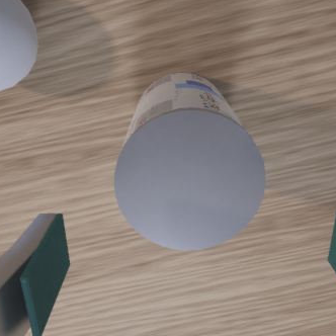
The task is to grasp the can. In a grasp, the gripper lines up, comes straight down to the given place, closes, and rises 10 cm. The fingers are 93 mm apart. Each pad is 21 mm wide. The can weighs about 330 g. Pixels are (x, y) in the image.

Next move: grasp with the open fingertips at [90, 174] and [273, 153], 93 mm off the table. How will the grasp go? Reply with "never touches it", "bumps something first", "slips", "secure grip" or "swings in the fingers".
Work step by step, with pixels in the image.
Way in: clear.
The fingers overlap it by 29 mm from their tips.
Width at the pads: 65 mm
Once gripped, the pads press on it head-on.
Weight: about 330 g
Center of mass: [184, 144], 0 mm horizontally from the middle of where it's gripped
The pads can hold that.
Answer: secure grip
